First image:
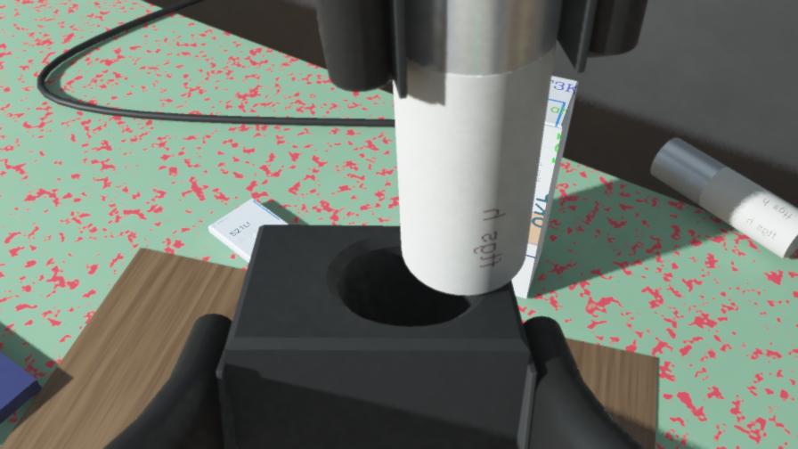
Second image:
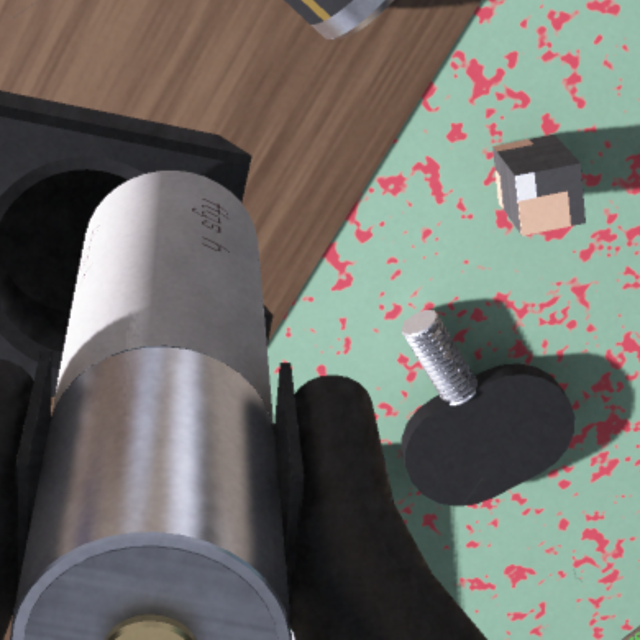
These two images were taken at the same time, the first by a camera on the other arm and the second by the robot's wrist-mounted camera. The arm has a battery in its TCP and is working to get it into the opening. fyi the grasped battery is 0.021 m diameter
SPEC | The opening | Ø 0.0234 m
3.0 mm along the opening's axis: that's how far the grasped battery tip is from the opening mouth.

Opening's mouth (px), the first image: (407, 275)
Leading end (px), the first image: (463, 246)
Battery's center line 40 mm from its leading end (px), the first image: (472, 44)
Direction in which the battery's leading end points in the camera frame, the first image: [0.04, 0.67, 0.74]
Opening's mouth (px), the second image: (85, 265)
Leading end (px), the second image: (171, 249)
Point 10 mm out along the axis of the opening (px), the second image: (89, 281)
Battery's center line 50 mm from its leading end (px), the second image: (159, 492)
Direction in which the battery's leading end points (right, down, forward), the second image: [0.00, -0.41, 0.91]
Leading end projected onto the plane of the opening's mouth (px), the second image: (169, 245)
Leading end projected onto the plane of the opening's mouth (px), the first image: (462, 261)
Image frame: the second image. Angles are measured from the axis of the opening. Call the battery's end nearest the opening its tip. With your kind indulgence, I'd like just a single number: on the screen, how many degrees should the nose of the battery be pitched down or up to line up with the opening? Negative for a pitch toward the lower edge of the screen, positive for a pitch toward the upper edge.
-15°
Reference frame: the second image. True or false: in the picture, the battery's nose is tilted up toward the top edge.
True
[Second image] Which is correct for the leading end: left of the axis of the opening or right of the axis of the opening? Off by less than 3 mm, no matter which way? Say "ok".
Right
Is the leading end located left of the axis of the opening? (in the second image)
No
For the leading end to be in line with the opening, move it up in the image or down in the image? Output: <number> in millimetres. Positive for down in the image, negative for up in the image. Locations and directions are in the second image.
2.3
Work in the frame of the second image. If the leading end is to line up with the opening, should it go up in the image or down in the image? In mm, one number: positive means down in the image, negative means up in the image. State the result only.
2.3
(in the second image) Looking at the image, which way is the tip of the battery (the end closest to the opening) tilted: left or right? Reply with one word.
right
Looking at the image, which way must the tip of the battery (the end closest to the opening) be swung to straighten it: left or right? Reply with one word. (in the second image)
left
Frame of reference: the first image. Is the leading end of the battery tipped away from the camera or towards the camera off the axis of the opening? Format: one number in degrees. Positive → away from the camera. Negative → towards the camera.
17
